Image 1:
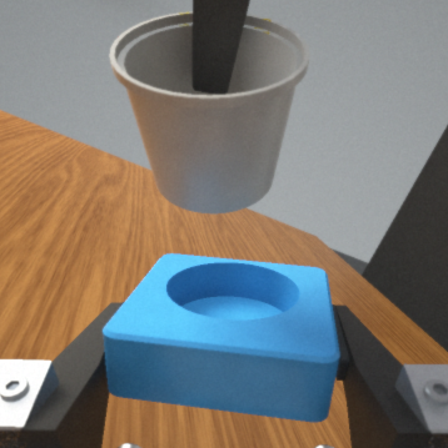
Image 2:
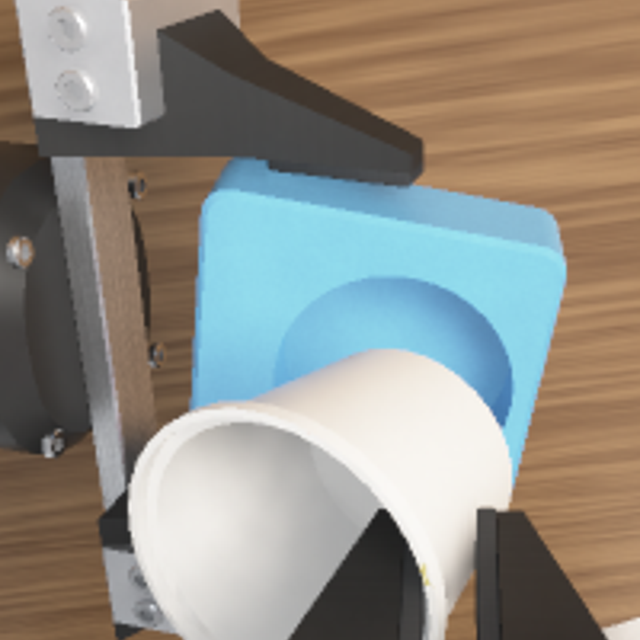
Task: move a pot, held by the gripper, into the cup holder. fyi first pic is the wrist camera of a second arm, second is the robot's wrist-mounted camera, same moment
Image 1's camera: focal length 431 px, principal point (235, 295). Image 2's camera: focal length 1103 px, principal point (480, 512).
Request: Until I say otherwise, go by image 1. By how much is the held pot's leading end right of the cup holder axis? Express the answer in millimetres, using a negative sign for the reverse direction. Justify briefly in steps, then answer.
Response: Leading end at (214, 174), cup holder at (233, 287)
Gap along the axis ≈ 31.4 mm
Pushed straight in, it lands at (211, 281)
Its miss has a component of 22.3 px left
Scale that way ≈ 3.4 px/mm
Offset = 22.3 / 3.4 = 6.6 mm
Answer: -6.6
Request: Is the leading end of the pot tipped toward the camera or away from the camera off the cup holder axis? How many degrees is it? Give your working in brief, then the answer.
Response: If it were straight, the pot would be seen about 79° from end-on
It's seen about 54° from end-on
Its back end leans 79 - 54 = 25° toward the camera, so its leading end points away from the camera
Answer: Away, 25°
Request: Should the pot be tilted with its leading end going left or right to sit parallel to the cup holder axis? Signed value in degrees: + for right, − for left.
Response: -2
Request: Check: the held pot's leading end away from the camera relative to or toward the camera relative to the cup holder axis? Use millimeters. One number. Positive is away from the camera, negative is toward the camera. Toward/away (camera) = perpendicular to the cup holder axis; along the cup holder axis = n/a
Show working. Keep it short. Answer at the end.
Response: Image 1: leading end at (214, 174), cup holder at (233, 287)
Image 2: leading end at (406, 457), cup holder at (394, 388)
Let g be the gap along the axis, d the offset away from image 1's camera, and s the offset to the right in image 1
s ≈ -6.5 mm
In image 1 it looks 29.7 mm out along the axis: 0.91 g + 0.42 d + 0.01 s = 29.7
In image 2 it looks 2.6 mm across the axis (right is positive): 1.0 d + 0.08 s = 2.6
Solving: g = 31.3 mm, d = 3.1 mm
Answer: 3.1
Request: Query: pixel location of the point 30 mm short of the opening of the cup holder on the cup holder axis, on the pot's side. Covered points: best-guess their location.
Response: (238, 183)
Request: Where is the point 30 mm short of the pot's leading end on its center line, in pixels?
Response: (210, 55)
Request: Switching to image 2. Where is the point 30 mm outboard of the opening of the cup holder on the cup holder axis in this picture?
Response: (383, 491)
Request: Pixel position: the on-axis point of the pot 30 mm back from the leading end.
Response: (282, 570)
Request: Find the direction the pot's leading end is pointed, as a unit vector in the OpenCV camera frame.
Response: [0.42, -0.47, 0.78]
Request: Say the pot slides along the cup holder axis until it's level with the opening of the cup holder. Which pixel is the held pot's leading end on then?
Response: (414, 353)
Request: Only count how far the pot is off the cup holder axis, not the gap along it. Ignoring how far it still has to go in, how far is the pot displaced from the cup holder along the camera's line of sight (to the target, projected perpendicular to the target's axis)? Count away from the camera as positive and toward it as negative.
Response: -6.7 mm
